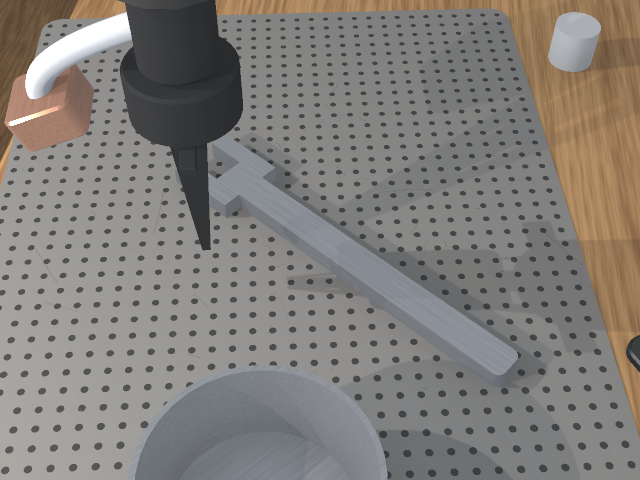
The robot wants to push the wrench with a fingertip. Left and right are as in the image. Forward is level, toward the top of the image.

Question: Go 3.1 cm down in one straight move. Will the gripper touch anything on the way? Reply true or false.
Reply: false
